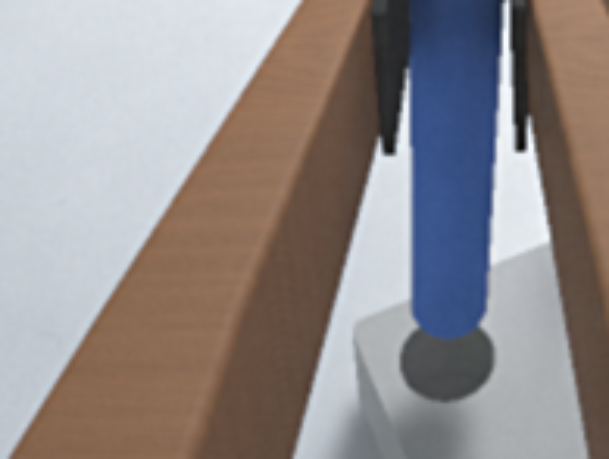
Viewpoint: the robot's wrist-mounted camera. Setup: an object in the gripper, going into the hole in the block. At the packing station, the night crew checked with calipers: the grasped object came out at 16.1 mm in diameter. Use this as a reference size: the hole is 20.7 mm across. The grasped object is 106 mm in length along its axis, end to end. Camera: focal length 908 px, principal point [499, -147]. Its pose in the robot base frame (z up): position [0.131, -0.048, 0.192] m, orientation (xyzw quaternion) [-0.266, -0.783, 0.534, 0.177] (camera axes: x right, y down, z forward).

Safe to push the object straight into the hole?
Not yet. Tilt the object's back end 2° left and 6° to the far side, pivoting on its tip. Then push it straight in.
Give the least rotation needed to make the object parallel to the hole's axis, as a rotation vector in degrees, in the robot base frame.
[6, -1, 0]
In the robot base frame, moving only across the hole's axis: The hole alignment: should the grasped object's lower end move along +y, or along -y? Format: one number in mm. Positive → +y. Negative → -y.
-0.8
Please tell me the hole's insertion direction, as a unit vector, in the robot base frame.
[0.00, 0.00, -1.00]
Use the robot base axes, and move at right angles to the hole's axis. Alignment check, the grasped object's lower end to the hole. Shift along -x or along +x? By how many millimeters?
+x, 0.4 mm
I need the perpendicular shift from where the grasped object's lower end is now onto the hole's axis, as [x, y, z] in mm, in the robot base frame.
[0.4, -0.8, 0.0]
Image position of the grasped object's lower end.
[448, 302]
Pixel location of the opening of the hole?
[447, 357]
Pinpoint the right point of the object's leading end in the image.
[487, 300]
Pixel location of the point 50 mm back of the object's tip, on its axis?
[454, 121]
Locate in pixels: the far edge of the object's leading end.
[447, 269]
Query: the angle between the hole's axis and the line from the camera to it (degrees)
40°
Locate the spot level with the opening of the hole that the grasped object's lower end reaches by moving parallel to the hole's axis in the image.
[451, 358]
